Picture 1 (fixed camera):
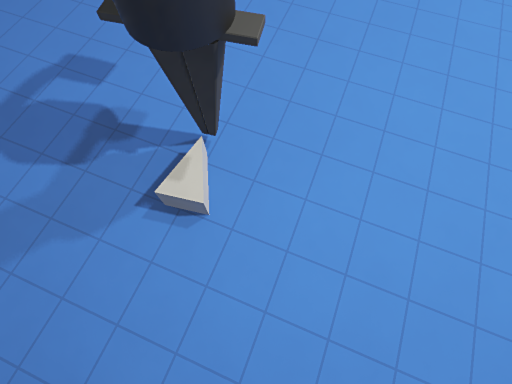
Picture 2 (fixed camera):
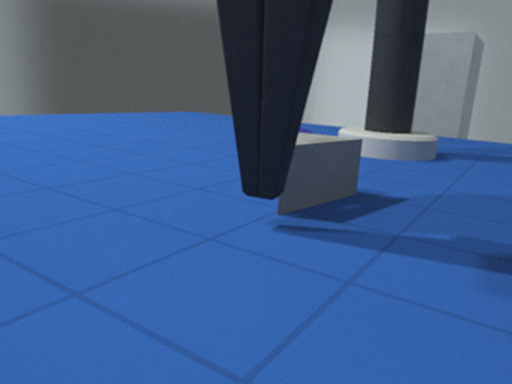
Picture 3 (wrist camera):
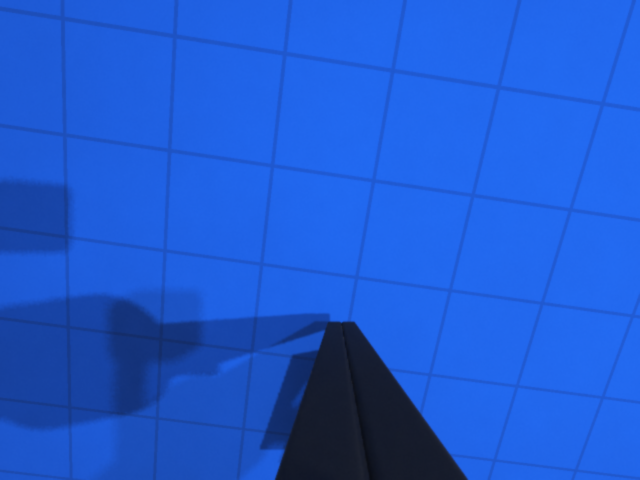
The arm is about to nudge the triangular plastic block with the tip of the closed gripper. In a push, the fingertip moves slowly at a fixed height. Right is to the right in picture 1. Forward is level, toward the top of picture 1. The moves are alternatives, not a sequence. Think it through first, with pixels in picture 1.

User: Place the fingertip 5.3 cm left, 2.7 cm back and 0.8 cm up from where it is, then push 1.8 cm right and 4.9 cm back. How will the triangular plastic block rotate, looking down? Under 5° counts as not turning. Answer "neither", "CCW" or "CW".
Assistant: Center of mass: [190, 183]
Path: [149, 152] to [161, 202]
Looking along the push, its line passes 2.7 cm right of the center of mass.
Pushing on the right turns it counterclockwise.
Answer: CCW

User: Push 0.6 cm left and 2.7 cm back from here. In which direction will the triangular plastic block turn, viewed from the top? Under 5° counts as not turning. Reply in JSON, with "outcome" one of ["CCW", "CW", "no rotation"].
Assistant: Center of mass: [190, 183]
Path: [210, 131] to [201, 156]
The line of the push goes through the center of mass.
That leaves almost no lever to turn it.
Answer: {"outcome": "no rotation"}
